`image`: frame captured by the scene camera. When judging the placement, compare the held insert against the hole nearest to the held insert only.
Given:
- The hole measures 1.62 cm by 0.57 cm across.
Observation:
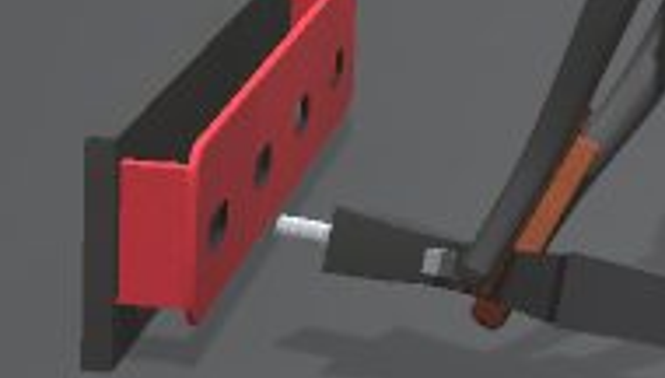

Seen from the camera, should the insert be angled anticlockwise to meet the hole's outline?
Yes
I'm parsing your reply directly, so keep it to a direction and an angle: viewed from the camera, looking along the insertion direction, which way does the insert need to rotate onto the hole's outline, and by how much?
counterclockwise 17°
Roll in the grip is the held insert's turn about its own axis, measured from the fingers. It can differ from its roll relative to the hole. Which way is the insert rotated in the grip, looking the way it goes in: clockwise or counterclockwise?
counterclockwise
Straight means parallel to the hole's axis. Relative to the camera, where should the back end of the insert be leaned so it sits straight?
Away from the camera
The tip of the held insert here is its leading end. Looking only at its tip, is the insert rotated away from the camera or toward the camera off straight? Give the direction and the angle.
Away from the camera, 16°
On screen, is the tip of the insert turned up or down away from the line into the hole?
up
